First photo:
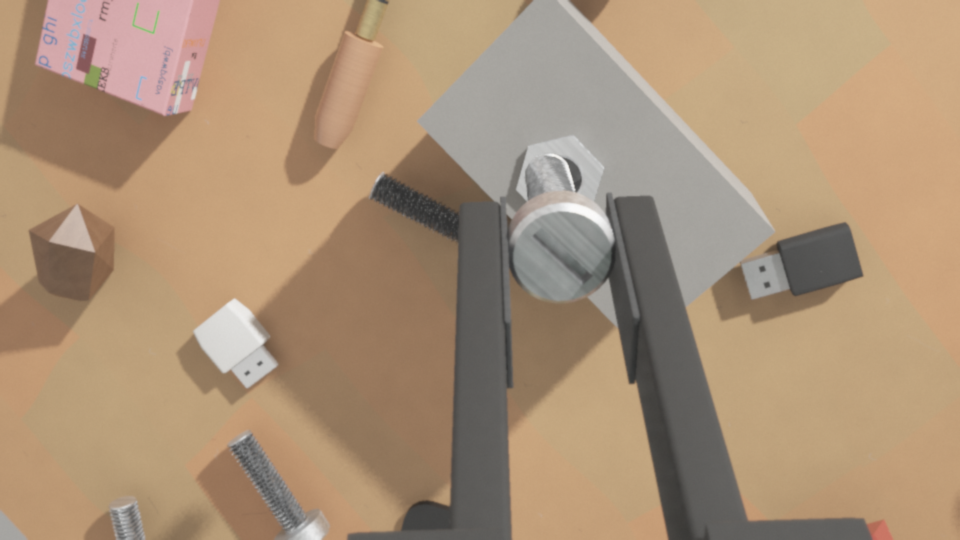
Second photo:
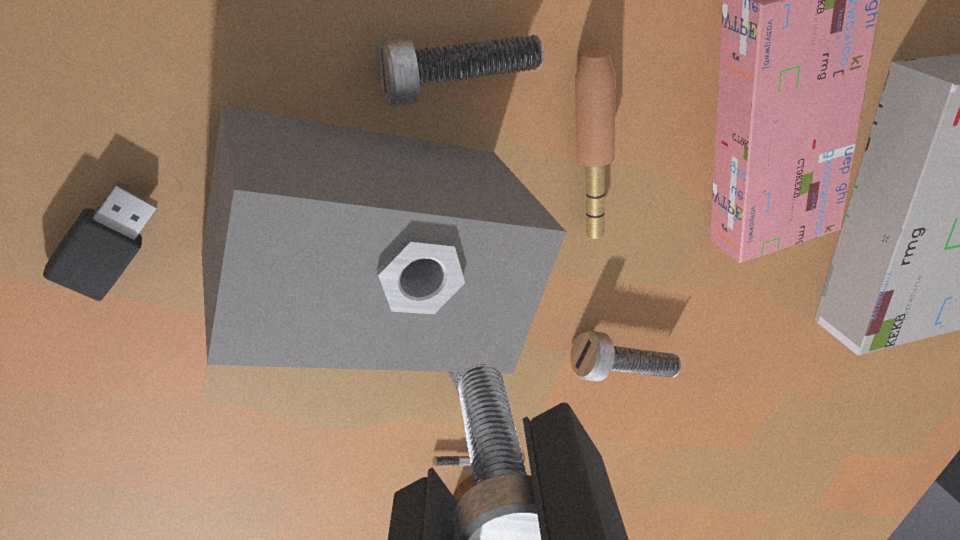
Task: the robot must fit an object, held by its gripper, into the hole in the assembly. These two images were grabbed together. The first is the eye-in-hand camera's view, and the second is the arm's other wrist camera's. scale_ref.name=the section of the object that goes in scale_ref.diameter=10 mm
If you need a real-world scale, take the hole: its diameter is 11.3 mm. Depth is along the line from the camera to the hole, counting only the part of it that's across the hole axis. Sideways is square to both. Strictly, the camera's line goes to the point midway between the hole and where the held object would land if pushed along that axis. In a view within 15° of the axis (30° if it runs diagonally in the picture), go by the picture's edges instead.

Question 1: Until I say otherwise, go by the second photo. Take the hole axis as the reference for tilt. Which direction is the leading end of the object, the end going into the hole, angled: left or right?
right
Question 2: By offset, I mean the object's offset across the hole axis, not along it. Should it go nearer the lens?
Yes
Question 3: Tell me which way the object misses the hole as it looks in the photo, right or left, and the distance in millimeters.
Right, 0.9 millimeters
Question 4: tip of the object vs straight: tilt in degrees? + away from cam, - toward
+8°
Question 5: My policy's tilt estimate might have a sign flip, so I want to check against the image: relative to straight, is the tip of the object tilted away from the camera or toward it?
The tip is tilted away from the camera.
